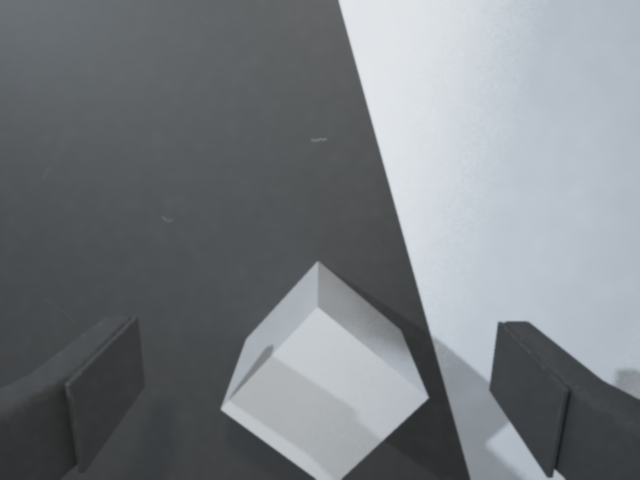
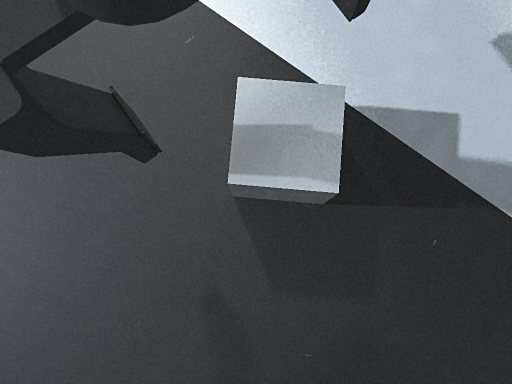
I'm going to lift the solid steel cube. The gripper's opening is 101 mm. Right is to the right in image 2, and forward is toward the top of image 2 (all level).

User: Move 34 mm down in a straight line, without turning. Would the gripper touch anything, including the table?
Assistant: No
